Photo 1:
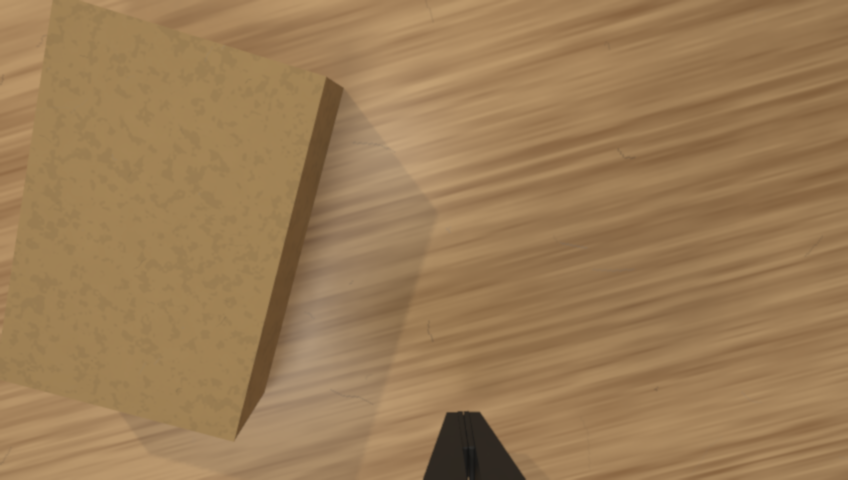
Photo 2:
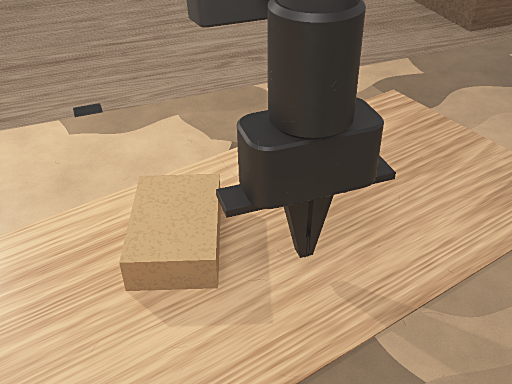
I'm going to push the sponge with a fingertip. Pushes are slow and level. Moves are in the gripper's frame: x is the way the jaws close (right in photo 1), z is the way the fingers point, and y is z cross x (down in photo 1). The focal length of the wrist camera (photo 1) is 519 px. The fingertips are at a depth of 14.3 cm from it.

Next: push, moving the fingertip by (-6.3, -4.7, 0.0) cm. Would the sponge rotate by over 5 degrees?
No.

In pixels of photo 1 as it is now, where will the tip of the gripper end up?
(218, 263)
